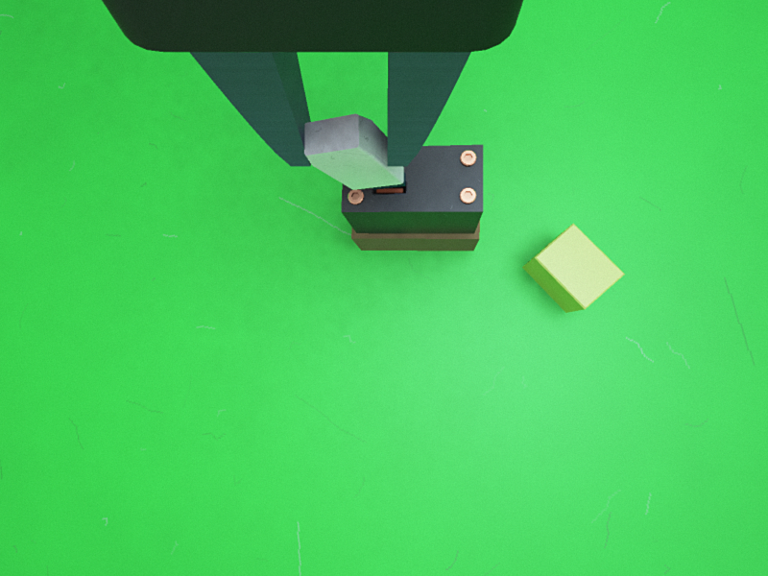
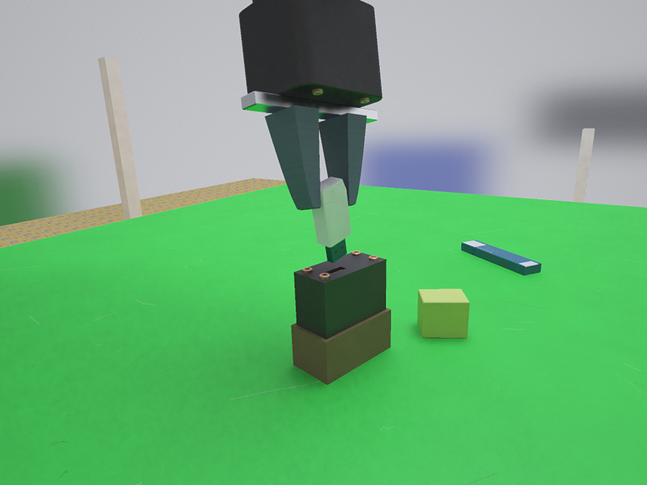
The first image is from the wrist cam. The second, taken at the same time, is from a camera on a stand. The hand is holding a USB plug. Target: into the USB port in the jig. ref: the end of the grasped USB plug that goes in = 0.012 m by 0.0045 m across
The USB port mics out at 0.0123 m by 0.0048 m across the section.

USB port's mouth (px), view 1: (389, 187)
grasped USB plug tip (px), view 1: (389, 181)
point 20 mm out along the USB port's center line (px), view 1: (383, 165)
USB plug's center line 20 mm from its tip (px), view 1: (367, 164)
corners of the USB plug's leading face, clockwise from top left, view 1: (373, 177), (405, 173), (405, 186), (373, 189)
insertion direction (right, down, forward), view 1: [0.11, 0.11, 0.99]
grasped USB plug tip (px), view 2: (337, 257)
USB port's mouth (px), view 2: (335, 270)
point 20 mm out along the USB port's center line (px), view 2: (335, 236)
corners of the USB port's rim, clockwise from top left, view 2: (325, 272), (340, 266), (346, 268), (331, 274)
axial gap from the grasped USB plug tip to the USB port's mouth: 8 mm
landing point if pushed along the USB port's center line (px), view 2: (337, 270)
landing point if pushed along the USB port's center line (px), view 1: (391, 189)
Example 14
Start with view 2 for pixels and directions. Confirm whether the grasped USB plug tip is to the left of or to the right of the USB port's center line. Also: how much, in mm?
1 mm right
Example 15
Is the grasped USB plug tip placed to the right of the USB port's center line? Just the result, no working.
yes
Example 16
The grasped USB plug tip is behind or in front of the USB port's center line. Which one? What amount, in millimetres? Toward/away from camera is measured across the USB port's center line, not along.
0 mm
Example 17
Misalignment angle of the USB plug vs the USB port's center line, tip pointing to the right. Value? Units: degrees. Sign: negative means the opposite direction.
+5.8
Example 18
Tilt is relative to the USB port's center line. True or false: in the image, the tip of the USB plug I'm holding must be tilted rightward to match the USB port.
False
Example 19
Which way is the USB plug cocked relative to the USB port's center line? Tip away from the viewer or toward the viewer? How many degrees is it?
13.1° away
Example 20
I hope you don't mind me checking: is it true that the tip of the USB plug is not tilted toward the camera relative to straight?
Yes
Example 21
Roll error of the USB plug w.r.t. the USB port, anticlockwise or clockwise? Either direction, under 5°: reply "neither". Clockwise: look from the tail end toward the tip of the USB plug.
neither
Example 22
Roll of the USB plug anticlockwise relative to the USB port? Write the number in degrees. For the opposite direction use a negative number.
+1.8
